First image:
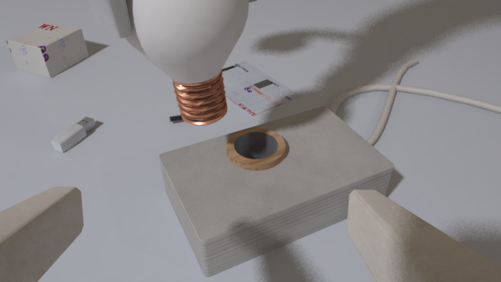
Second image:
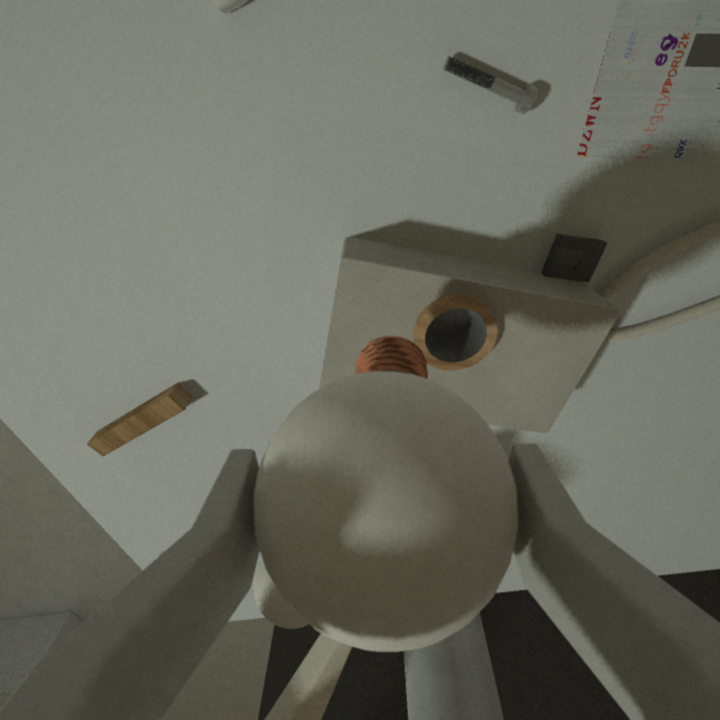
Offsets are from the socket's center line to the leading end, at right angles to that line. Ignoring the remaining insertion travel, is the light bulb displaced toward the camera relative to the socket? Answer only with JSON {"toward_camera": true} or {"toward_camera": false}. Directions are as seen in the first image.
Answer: {"toward_camera": true}

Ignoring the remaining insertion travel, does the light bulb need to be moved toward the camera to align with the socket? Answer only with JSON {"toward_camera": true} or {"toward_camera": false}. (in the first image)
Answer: {"toward_camera": false}

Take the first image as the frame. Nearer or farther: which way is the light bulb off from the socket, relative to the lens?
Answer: Nearer

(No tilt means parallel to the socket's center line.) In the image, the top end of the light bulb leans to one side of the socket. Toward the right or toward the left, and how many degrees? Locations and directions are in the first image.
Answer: Toward the left, 5°

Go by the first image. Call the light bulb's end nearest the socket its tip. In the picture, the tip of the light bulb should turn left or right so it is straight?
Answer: left

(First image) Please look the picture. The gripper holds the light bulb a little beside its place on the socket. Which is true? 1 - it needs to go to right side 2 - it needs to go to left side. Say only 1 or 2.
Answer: 1

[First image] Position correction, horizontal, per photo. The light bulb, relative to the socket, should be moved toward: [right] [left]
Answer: Right

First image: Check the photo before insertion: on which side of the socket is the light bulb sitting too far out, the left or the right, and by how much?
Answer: The left, 28.9 mm
